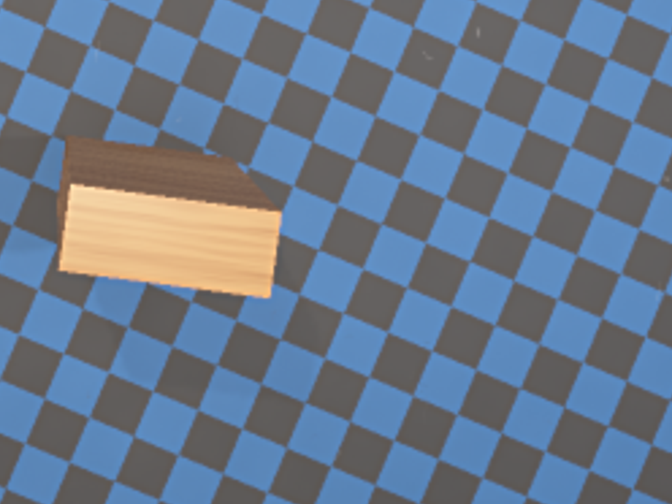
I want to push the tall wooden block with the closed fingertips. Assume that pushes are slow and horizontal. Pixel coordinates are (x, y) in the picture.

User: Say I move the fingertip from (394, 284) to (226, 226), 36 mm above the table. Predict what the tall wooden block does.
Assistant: It slides along with almost no turn.
